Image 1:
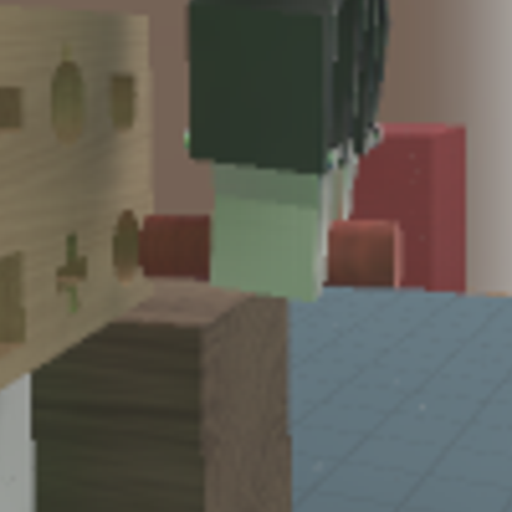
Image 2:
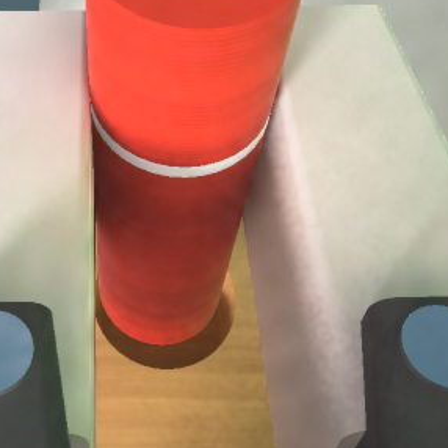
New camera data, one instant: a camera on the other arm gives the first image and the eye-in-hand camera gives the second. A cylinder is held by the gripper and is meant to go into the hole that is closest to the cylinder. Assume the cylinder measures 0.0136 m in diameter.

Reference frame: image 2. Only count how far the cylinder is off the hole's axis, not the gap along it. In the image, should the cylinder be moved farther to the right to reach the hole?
Yes
